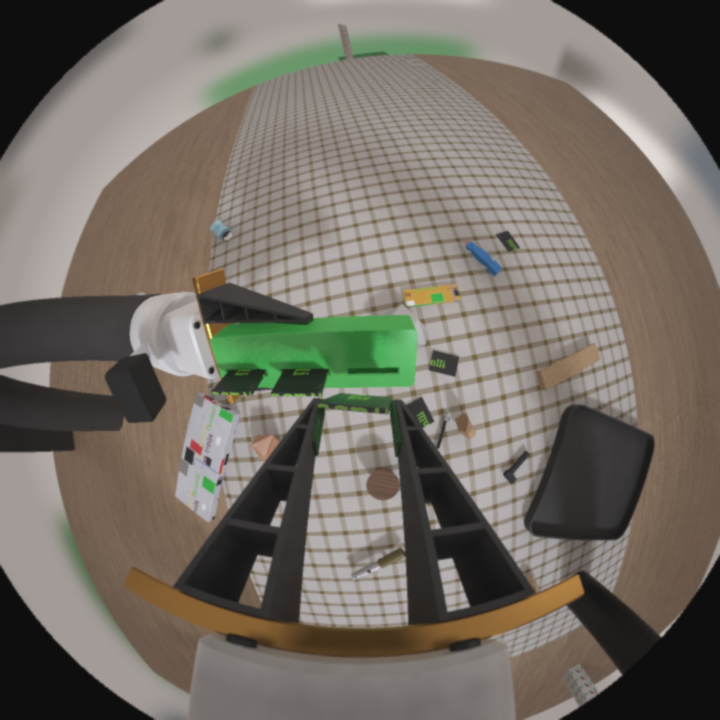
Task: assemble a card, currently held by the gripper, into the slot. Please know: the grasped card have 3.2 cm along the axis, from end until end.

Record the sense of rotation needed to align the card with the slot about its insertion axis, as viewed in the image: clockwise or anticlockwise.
anticlockwise
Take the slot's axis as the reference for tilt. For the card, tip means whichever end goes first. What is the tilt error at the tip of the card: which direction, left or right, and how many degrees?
Right, 7°
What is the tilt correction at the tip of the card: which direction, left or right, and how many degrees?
Left, 7°
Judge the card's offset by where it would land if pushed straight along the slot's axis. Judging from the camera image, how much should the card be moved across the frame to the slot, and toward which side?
2.9 mm toward the right
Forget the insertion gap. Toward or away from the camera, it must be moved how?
Toward the camera
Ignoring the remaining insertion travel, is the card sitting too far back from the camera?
Yes.
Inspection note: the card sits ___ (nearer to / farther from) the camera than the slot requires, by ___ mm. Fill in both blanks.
Farther from, 4.6 mm
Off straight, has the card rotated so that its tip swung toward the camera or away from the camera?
Away from the camera
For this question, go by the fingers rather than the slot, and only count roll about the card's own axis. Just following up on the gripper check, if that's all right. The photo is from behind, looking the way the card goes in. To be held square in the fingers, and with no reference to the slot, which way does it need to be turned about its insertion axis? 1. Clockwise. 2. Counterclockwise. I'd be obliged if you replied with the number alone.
2
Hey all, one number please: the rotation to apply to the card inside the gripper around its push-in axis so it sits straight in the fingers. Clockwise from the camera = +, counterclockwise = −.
-3°
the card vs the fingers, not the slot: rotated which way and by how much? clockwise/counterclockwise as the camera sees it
clockwise, 3°
